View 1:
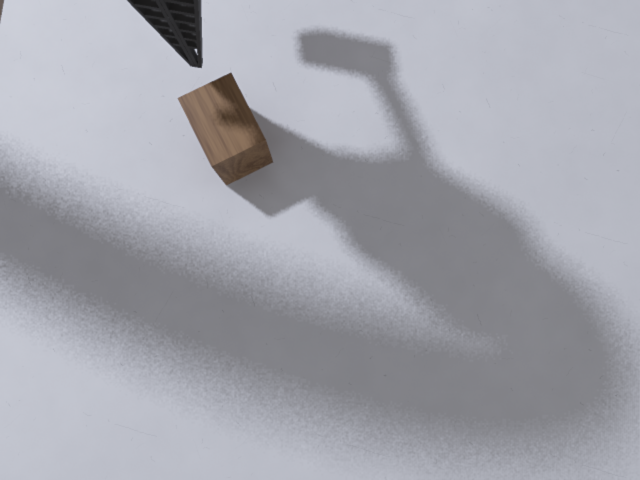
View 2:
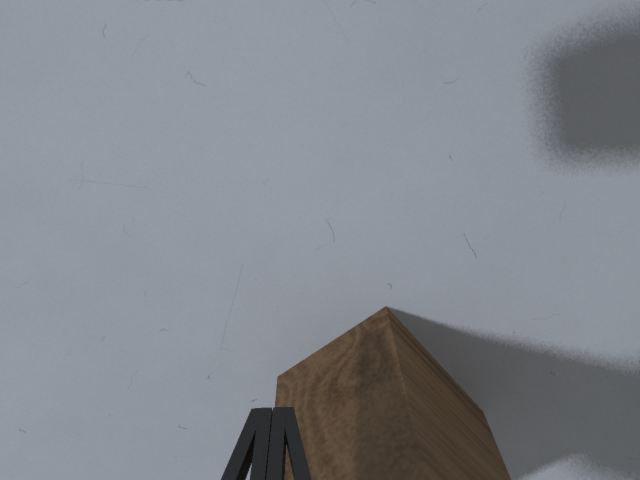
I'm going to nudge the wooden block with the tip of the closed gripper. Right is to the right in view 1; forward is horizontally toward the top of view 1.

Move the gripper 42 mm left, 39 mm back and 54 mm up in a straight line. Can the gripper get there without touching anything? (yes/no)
yes
